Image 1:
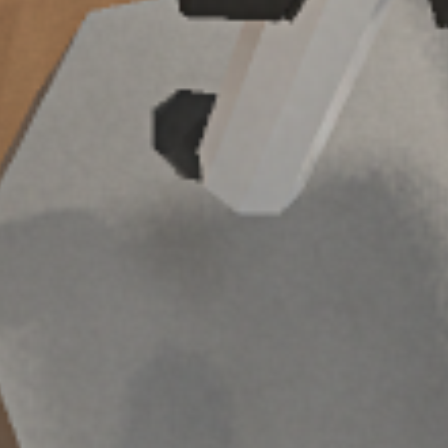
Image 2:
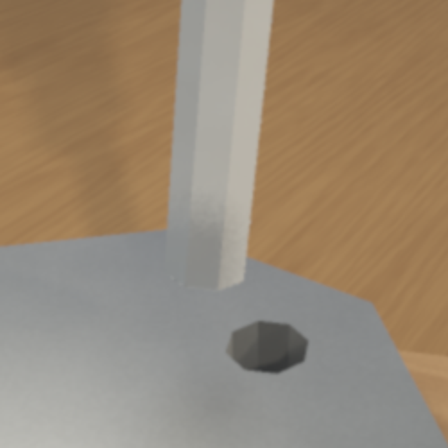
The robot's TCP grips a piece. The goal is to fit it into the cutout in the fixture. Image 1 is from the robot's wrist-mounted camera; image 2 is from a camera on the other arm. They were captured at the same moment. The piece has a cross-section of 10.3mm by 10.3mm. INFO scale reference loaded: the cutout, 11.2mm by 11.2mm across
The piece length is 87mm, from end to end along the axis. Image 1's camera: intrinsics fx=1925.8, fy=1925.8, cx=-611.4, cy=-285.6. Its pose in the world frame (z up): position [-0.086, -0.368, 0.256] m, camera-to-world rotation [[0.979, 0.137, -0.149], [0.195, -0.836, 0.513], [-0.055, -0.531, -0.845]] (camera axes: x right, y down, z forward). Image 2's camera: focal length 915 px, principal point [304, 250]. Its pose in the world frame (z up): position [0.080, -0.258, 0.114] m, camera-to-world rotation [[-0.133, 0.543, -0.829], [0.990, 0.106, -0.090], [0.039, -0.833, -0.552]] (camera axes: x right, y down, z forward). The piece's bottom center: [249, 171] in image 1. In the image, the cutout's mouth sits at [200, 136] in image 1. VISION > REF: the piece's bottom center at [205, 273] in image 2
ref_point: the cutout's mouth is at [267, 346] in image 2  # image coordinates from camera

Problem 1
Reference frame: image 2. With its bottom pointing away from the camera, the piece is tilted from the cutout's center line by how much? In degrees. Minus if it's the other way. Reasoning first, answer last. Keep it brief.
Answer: If it were straight, the piece would be seen about 55° from end-on
It's seen about 62° from end-on
Its tail end leans 62 - 55 = 7° further from the camera, so its bottom points nearer to the camera
So: -7
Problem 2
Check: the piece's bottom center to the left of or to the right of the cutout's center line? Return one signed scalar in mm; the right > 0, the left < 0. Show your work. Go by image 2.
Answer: Bottom at [205, 273], cutout at [267, 346]
Gap along the axis ≈ 12.5 mm
Pushed straight in, it lands at [206, 345]
Its miss has a component of 60.7 px to the left
Scale that way ≈ 7.11 px/mm
Offset = 60.7 / 7.11 = 8.5 mm
So: -8.5
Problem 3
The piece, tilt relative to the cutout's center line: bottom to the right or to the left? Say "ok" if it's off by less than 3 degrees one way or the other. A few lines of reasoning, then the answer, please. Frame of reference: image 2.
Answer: Bottom at [205, 273]
30 mm back along its center line: [224, 50]
If it were straight, that would be at [199, 59]
The difference has a component of 23.7 px to the right
At about 8.58 px/mm, that's 23.7 / 8.58 = 2.8 mm
Its tail end leans asin(2.8 / 30) = 5° that way, so its bottom points to the left
So: left
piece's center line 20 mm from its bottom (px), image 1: [282, 90]
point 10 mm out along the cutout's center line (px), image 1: [227, 105]
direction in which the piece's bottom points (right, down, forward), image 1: [0.18, 0.60, 0.78]
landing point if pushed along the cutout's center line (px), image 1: [215, 206]
